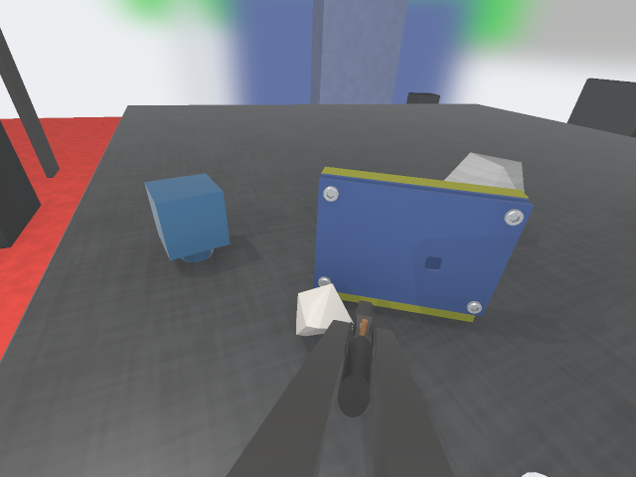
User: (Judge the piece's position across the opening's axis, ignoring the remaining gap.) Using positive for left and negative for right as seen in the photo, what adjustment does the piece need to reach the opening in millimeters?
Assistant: -30 mm
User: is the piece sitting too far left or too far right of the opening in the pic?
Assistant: too far left
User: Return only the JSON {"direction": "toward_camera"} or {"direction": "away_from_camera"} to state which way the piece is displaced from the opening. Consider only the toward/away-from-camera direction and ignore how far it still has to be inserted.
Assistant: {"direction": "away_from_camera"}
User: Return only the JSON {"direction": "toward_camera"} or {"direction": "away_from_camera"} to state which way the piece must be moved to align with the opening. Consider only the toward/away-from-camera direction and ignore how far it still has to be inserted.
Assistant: {"direction": "toward_camera"}
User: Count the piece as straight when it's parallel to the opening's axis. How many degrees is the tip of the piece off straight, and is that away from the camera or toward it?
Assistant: 13.4°, away from the camera
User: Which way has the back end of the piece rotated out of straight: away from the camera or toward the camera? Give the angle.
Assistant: Toward the camera, 13.4°
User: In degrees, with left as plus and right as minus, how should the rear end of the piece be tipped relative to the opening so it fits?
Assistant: +1.7°
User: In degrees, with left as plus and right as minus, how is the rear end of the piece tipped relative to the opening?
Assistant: -1.7°
